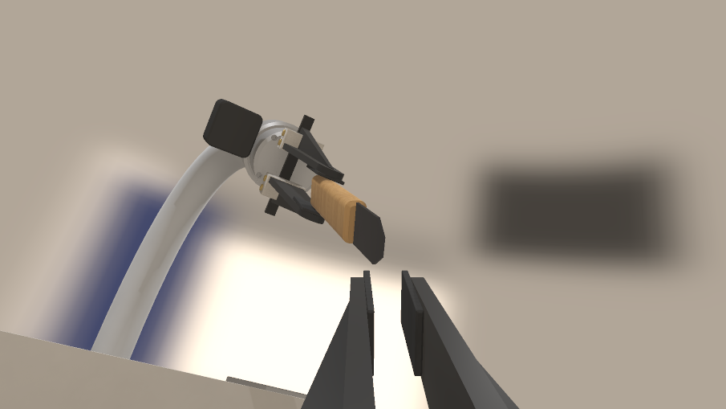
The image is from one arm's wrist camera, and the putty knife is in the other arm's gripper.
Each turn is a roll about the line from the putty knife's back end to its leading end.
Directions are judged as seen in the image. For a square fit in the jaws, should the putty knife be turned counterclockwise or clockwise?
Clockwise
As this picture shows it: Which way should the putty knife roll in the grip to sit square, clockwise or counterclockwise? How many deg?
Clockwise, 20.0°
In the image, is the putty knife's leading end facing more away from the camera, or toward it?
Toward
